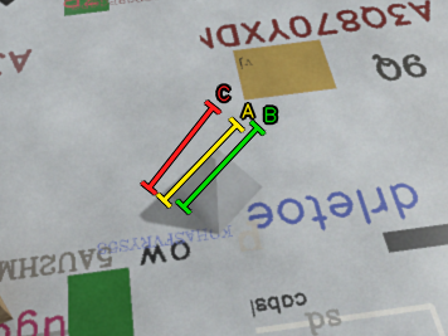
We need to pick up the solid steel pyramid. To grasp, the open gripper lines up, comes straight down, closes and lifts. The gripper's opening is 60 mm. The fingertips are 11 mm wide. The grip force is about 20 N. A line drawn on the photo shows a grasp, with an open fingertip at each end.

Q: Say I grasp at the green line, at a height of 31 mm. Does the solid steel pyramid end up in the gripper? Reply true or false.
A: true
